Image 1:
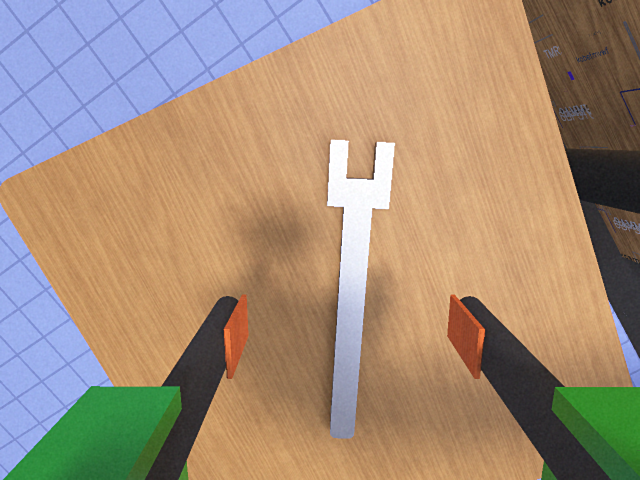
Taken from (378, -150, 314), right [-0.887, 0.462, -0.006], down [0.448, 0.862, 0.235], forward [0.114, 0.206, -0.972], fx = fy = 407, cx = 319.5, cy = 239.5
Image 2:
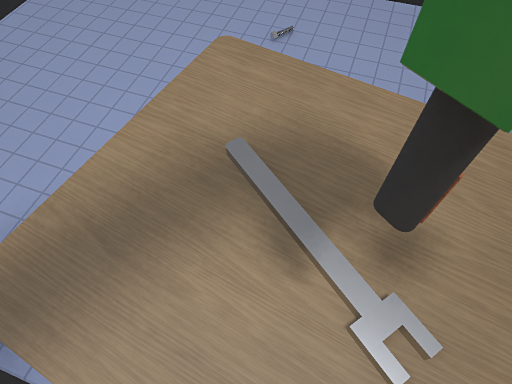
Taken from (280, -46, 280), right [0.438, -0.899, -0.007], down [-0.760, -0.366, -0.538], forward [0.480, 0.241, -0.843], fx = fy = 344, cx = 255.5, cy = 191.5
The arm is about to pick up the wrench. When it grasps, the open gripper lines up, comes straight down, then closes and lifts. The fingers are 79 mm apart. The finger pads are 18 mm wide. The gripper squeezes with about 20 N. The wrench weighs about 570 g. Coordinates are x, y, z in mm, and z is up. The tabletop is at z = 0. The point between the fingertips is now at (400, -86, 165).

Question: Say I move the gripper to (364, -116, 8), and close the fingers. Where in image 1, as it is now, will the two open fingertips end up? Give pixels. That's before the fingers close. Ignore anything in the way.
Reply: (307, 174) and (413, 174)

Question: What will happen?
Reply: It swings in the fingers, since they grip too far from its center of mass.

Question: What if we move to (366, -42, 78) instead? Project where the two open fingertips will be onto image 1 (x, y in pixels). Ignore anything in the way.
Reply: (355, 292) and (484, 292)

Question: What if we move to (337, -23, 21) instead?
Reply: (395, 270) and (501, 270)
